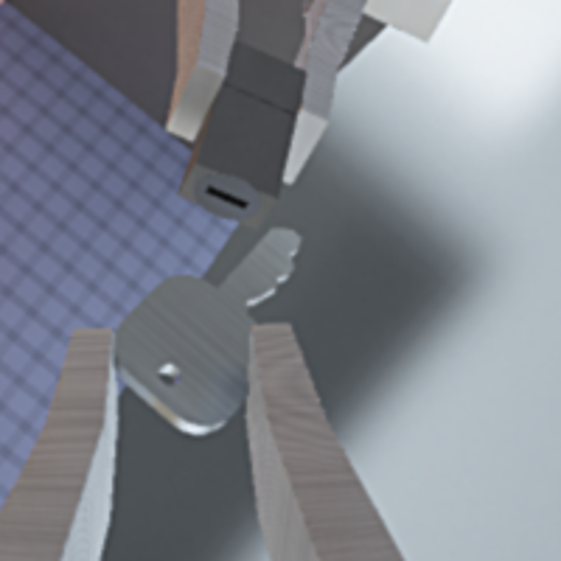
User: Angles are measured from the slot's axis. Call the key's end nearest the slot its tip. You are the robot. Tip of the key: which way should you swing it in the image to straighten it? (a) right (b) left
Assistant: b

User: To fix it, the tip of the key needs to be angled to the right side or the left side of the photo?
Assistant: It needs to be angled to the left side.

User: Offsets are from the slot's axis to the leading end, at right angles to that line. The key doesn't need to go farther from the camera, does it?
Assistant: Yes, it does.

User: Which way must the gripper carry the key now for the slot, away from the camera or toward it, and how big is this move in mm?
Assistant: Away from the camera, 3 mm.

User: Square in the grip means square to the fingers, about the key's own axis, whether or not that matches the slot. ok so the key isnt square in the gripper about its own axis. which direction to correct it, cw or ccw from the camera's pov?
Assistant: ccw

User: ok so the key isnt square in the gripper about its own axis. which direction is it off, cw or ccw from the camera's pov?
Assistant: cw

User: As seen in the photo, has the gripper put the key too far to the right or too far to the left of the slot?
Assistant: It has put it too far to the right.

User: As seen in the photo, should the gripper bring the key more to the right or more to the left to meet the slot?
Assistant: It should bring it more to the left.

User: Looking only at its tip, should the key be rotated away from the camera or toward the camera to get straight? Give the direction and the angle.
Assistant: Toward the camera, 6°

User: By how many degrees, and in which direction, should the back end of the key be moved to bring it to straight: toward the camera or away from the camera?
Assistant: 6°, away from the camera
